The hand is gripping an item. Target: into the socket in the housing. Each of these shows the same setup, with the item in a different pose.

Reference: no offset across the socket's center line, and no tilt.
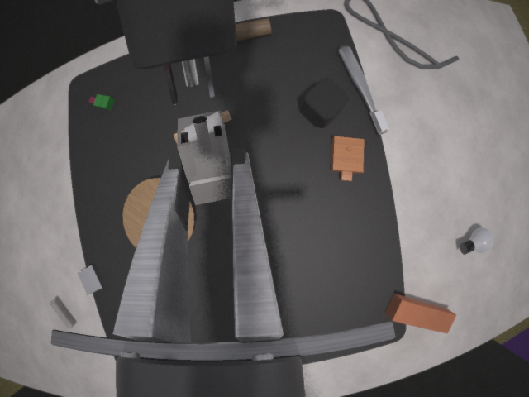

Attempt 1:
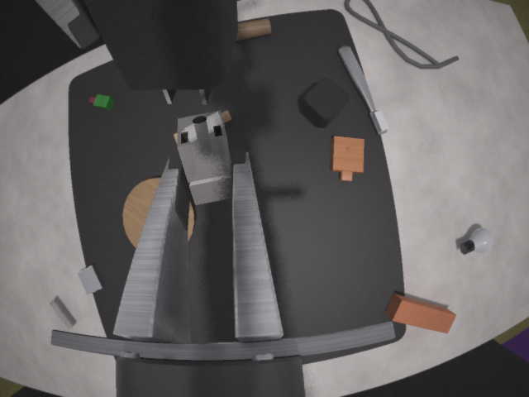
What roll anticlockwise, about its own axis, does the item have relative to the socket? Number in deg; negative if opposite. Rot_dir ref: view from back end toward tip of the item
-18
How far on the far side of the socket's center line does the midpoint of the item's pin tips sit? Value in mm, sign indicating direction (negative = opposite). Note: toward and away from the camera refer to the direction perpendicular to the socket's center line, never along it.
2
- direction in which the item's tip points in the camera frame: [-0.03, 0.33, 0.94]
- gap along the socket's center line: 16 mm
